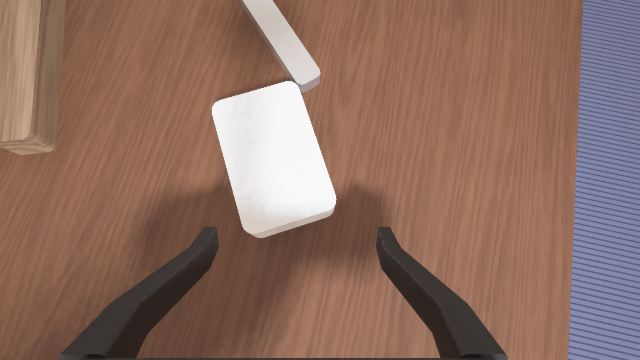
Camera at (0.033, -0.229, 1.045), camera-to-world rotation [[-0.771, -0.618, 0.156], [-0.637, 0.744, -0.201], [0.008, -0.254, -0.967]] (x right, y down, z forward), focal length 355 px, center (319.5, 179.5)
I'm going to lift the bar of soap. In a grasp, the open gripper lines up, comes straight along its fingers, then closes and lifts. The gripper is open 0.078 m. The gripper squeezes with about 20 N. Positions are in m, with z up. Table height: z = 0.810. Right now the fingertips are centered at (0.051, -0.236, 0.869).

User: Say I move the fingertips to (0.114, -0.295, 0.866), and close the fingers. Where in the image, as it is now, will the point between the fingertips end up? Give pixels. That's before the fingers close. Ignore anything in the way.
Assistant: (280, 84)

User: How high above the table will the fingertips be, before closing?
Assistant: 0.056 m

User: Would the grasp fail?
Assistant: Yes

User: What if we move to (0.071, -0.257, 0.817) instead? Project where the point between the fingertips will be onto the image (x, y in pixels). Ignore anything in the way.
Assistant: (299, 200)

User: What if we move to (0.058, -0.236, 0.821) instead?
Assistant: (293, 238)

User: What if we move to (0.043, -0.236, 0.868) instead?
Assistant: (309, 247)

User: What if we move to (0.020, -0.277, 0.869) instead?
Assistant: (397, 214)

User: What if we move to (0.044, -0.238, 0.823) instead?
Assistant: (311, 249)

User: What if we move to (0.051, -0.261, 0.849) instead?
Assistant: (328, 206)
